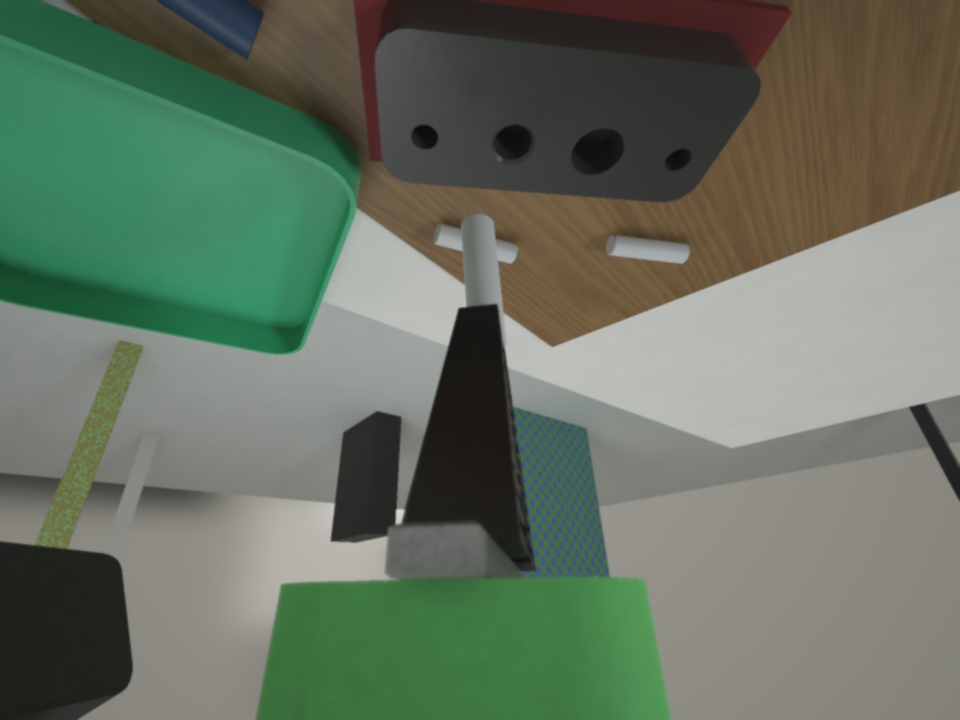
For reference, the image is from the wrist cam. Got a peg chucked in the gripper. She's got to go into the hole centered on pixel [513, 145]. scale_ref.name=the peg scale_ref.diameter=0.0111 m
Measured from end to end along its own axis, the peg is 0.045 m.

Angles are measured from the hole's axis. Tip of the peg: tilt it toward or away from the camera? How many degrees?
Away, 4°
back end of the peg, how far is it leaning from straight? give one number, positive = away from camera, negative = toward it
+4°
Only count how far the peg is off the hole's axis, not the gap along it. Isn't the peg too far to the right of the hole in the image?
No
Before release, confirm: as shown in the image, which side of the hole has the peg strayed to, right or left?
Left
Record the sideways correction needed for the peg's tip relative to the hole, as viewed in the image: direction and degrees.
Right, 2°
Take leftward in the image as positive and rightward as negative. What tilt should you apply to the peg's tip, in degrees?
-2°
